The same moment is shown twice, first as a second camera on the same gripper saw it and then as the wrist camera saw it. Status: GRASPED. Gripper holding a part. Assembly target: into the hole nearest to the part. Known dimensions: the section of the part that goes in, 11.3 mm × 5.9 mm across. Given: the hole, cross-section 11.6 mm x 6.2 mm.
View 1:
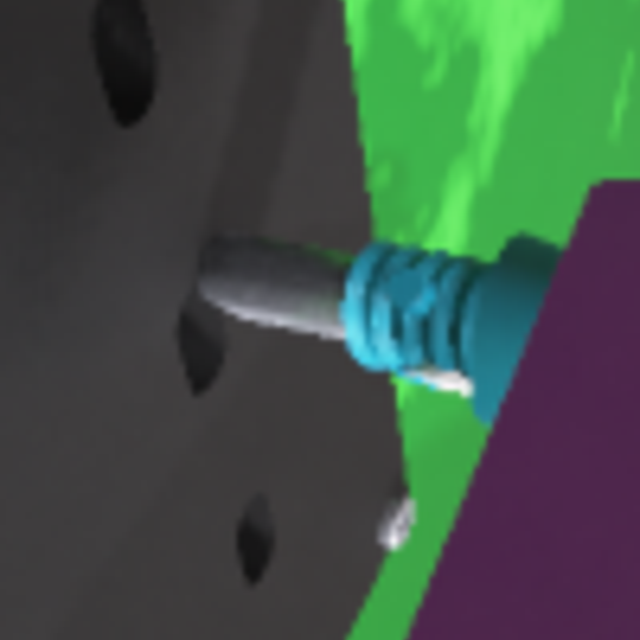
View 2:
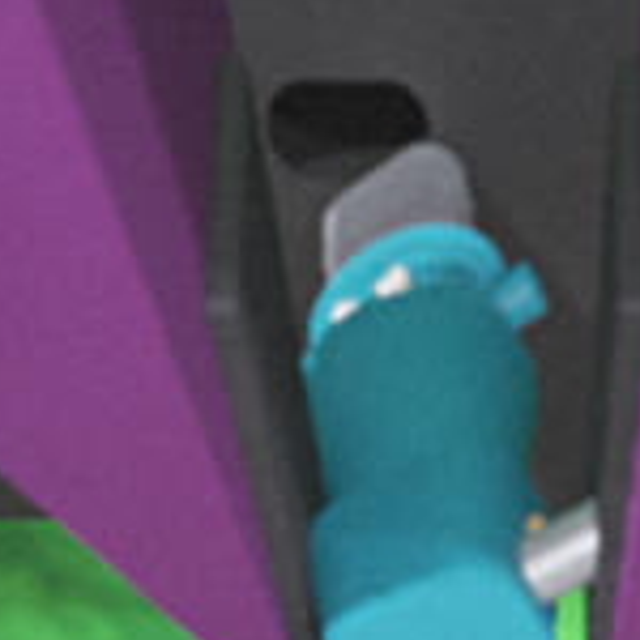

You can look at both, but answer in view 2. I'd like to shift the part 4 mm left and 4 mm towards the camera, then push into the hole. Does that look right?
Not yet. Swing the part's tail end 5 degrees left, pivoting on its tip. Roll it 29 degrees clockwise, as seen from its tail end. Then make that move, and slide it straight in.

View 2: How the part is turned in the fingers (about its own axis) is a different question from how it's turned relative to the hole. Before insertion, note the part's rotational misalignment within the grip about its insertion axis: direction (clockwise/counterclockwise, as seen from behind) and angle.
Counterclockwise, 29°

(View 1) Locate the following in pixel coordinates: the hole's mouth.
[202, 338]

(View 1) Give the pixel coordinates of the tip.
[230, 274]

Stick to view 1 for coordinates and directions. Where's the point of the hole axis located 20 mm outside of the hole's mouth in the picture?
[433, 400]

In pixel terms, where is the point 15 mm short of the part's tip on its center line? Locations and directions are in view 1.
[399, 307]

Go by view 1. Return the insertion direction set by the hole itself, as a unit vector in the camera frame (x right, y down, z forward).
[-0.96, -0.24, 0.13]

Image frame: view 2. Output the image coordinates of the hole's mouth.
[348, 130]

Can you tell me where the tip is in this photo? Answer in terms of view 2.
[395, 208]

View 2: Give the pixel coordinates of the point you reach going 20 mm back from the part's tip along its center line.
[413, 373]

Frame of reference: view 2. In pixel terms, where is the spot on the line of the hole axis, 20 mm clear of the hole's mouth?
[331, 296]

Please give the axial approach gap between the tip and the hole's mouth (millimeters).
1

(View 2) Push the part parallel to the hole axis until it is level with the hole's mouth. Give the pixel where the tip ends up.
[396, 203]

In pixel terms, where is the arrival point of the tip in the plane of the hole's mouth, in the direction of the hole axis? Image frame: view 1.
[223, 272]

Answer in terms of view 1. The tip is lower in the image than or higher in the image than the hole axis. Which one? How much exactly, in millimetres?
6 mm higher

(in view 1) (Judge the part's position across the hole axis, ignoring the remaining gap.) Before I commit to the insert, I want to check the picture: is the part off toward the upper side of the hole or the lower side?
It's off toward the upper side in the picture.
